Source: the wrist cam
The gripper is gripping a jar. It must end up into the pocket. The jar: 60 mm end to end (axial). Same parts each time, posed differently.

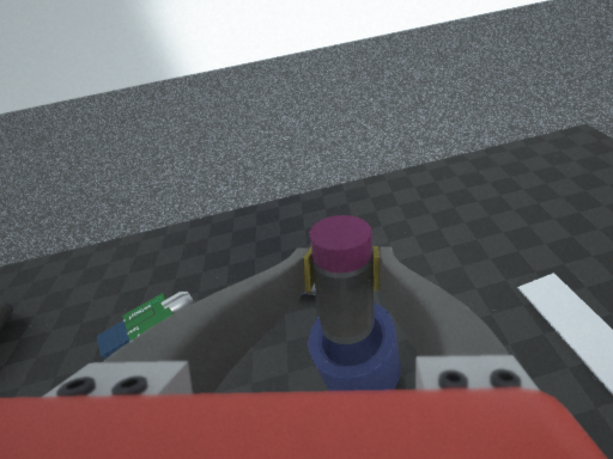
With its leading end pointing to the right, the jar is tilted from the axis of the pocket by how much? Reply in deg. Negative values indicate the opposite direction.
-9
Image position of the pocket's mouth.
x=351, y=334

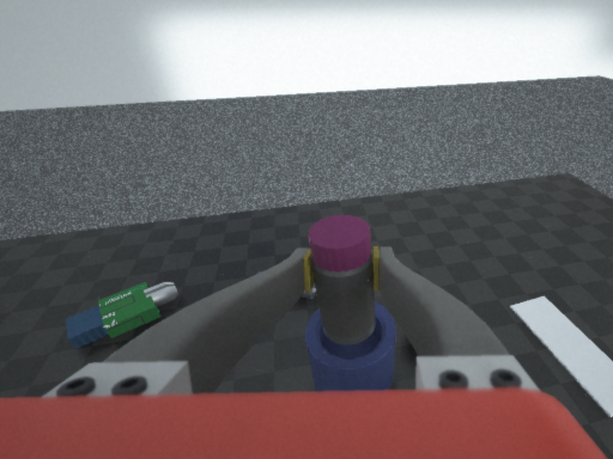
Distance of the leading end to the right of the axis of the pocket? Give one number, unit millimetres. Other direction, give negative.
-0.6
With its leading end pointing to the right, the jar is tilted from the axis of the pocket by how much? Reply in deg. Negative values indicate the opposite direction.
1
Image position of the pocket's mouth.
x=350, y=328

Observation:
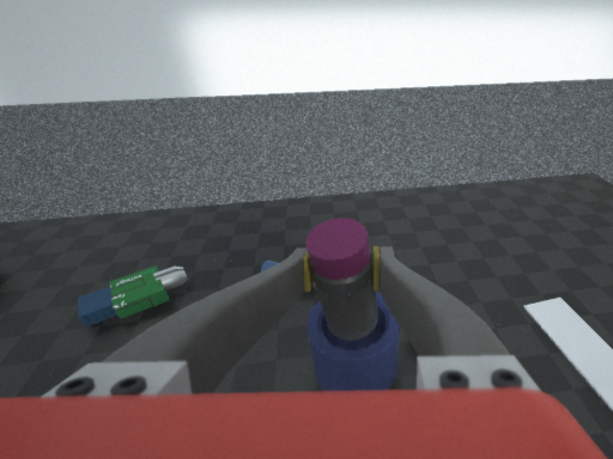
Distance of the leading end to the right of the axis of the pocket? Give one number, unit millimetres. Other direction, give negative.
-0.4
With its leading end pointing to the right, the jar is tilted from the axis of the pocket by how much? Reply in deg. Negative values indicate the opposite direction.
5
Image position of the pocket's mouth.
x=353, y=319

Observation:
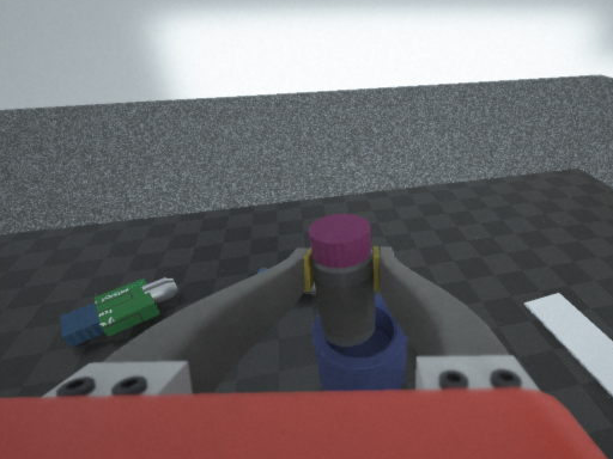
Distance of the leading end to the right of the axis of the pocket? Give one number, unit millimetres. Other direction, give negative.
-6.0
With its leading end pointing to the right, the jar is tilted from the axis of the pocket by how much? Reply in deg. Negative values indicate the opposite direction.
1
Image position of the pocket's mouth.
x=360, y=326

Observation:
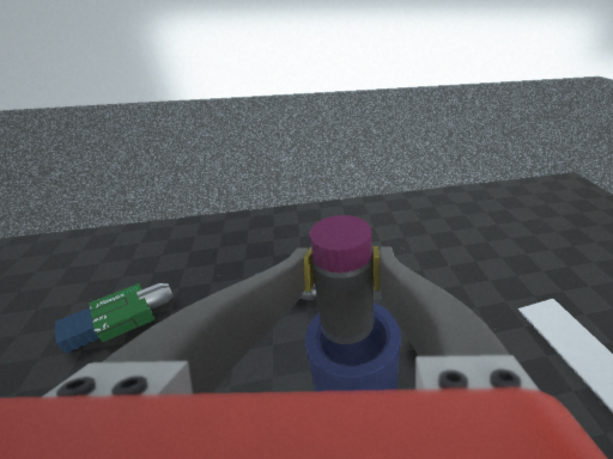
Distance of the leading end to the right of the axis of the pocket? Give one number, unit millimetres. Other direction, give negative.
-2.6
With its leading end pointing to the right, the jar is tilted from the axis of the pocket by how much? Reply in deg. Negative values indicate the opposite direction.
0
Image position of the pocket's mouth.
x=353, y=333
